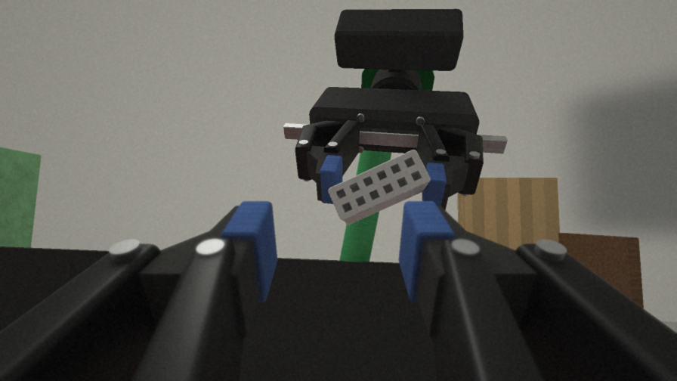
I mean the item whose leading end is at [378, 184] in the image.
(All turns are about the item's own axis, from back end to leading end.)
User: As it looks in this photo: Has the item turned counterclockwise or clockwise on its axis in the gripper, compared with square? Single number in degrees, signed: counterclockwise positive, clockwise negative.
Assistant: 30

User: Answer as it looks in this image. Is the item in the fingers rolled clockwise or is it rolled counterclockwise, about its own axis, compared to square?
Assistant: counterclockwise

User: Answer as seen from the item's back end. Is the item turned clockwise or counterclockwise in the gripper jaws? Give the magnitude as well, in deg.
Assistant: 30 deg clockwise

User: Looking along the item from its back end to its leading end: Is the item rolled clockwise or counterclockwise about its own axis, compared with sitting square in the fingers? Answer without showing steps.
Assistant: clockwise
